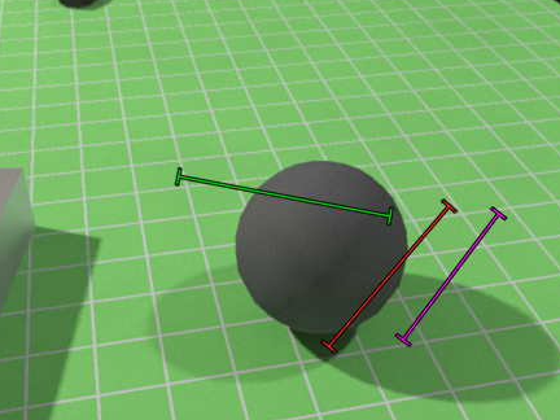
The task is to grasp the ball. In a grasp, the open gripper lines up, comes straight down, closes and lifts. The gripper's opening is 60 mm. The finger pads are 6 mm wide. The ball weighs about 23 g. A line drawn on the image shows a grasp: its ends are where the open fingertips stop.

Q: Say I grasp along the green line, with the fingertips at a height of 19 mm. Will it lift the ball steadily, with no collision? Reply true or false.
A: false
